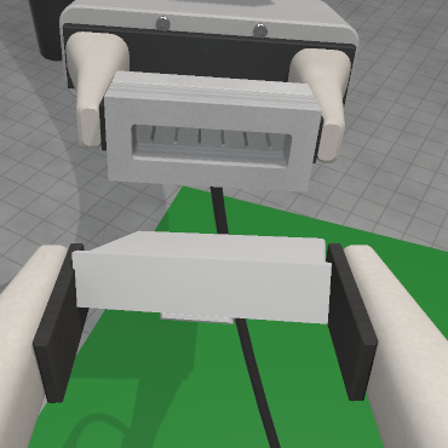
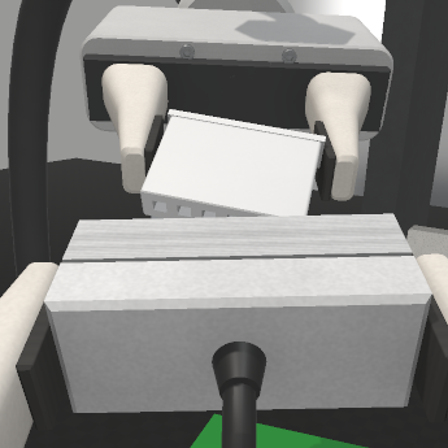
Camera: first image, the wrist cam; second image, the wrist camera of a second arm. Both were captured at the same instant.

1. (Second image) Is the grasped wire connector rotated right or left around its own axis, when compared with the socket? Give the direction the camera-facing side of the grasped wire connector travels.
right

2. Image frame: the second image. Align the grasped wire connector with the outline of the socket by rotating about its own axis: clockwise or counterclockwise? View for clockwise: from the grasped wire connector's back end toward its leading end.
clockwise

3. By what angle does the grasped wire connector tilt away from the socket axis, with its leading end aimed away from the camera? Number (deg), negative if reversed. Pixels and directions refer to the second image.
+22

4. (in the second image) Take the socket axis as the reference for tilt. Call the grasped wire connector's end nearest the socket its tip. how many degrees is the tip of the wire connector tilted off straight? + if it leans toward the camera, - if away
-22°

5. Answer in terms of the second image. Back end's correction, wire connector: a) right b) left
b

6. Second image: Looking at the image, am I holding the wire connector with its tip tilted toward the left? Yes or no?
Yes

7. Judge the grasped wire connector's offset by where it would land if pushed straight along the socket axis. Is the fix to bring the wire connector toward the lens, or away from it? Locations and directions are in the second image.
Toward the lens, 8.6 mm.

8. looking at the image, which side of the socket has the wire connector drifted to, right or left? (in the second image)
left

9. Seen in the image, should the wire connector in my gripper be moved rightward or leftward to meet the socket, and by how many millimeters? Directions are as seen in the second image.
Rightward, 3.3 mm

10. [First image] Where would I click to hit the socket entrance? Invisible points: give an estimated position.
(211, 147)

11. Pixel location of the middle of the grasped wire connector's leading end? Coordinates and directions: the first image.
(227, 255)

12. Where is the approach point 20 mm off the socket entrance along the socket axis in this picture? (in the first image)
(212, 181)

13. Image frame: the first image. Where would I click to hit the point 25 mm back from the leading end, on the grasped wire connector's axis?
(200, 282)

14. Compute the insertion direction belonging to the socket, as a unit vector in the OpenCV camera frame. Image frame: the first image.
[-0.02, -0.59, 0.81]

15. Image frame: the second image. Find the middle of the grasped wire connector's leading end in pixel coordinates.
(221, 218)

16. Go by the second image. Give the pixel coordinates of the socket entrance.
(237, 271)

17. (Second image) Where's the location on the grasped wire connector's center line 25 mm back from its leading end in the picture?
(243, 145)

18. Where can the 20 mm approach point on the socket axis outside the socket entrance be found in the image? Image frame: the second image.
(236, 218)

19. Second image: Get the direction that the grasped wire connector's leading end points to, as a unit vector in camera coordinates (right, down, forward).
[-0.21, 0.83, -0.51]

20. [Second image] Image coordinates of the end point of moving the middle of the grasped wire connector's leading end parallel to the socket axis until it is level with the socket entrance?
(219, 310)

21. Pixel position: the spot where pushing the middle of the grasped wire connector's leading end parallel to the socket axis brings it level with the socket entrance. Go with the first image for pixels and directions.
(222, 179)
